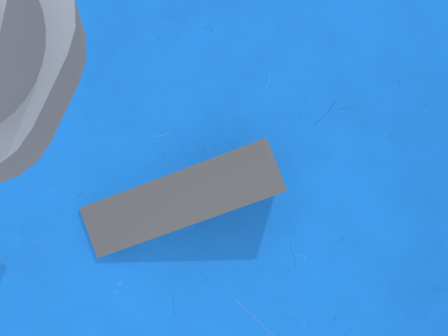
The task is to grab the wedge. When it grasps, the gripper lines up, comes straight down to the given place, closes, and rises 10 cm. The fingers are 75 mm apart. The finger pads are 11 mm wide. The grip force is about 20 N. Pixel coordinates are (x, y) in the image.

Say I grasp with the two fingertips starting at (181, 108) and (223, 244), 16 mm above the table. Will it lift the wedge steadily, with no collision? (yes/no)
yes
